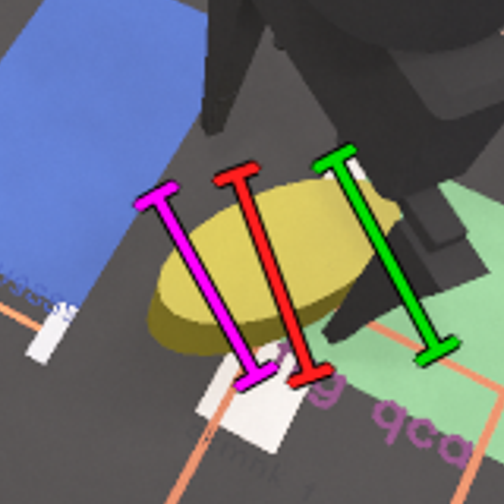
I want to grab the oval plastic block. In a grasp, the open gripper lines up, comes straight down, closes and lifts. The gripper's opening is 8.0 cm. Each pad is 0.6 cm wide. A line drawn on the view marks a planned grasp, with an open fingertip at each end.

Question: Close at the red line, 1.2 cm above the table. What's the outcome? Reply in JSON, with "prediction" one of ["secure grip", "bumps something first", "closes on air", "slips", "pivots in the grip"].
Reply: {"prediction": "secure grip"}
